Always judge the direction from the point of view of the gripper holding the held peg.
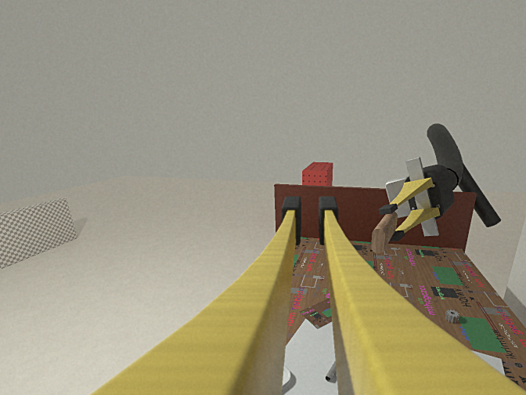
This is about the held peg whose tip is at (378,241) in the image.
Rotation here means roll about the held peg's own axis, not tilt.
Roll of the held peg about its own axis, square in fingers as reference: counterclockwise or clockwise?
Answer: counterclockwise
